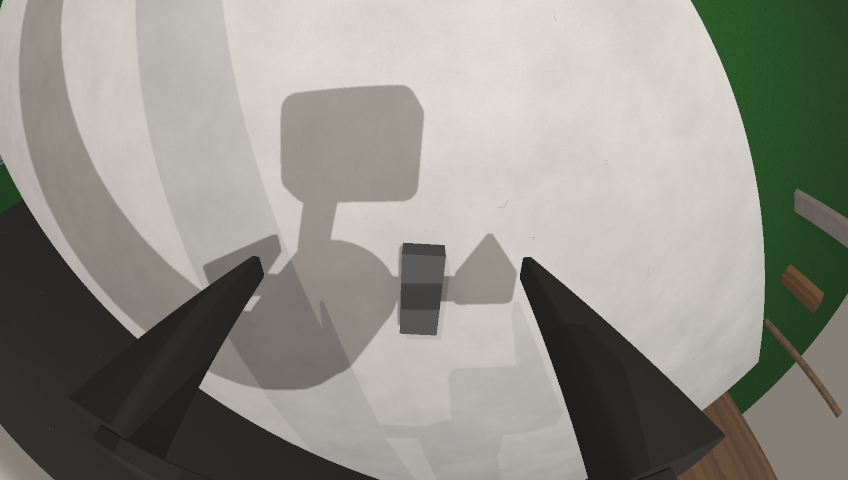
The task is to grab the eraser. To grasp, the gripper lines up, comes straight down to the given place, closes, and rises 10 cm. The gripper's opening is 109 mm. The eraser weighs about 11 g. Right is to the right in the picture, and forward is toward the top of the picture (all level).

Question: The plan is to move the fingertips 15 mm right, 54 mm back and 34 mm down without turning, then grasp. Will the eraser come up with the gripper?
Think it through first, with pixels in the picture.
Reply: Open fingertips: (330, 312) and (515, 313)
Their height above the table: 9 mm
Way in: clear.
The fingers overlap it by 3 mm from their tips.
Width at the pads: 21 mm
Once gripped, the pads press on it head-on.
Weight: about 11 g
Center of mass: (420, 292), 15 mm horizontally from the middle of where it's gripped
The pads can hold that.
Answer: Yes
